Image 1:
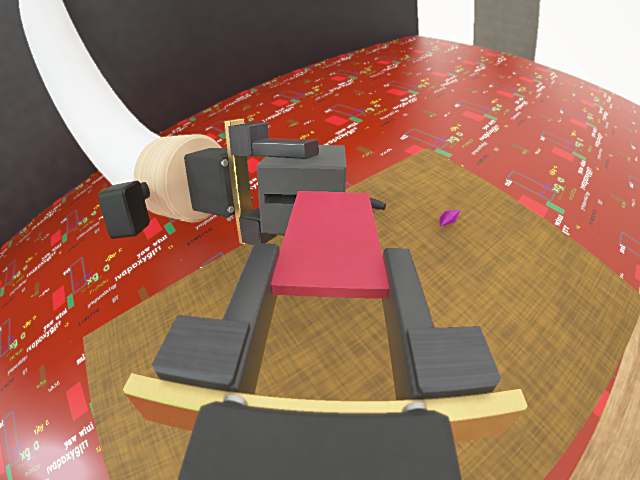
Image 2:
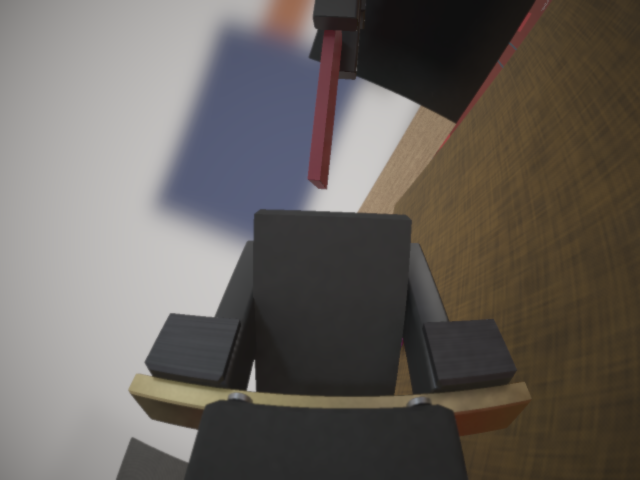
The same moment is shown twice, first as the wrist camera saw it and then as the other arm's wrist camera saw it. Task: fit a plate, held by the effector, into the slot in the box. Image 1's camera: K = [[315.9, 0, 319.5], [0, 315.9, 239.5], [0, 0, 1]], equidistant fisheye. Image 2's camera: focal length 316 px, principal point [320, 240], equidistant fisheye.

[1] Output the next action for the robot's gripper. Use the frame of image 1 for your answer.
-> Swing the plate's tail end 3° closer to the camera, pivoting on its tip. Shift the plate 18.2 mm left and 10.3 mm farther from the camera. Then push it straight in.
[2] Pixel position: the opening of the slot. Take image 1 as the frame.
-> [297, 199]
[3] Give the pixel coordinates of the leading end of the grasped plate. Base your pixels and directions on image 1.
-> [333, 195]
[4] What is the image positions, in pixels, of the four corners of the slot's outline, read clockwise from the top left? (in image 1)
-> [264, 193], [331, 195], [331, 205], [264, 203]
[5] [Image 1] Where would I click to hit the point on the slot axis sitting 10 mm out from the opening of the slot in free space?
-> [295, 205]
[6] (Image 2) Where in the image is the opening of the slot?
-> [331, 211]
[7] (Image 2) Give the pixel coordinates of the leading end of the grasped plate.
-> [318, 185]
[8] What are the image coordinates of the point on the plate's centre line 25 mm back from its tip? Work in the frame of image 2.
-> [325, 124]
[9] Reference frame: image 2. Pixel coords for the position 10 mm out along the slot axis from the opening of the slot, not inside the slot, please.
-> [332, 181]
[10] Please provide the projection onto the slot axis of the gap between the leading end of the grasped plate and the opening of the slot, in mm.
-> 10.2
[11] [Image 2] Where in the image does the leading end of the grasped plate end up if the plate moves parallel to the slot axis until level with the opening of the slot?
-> [317, 211]
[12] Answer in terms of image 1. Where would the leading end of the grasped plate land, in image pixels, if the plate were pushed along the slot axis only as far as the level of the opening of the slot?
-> [333, 189]
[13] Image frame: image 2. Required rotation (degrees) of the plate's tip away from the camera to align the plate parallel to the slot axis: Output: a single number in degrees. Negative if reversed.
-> 0
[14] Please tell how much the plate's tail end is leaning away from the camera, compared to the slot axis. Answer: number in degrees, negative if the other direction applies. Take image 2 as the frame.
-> 0
